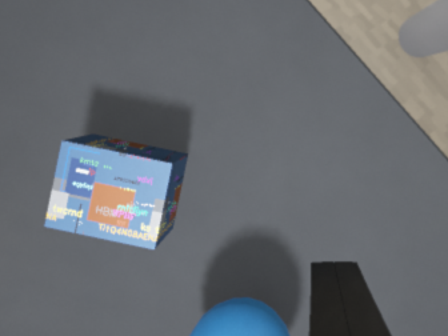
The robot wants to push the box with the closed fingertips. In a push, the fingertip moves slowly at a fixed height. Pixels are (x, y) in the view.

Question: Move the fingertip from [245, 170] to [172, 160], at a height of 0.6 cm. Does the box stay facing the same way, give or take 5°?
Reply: No

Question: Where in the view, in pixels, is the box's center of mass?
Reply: [121, 187]

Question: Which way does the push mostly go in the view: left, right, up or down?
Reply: left
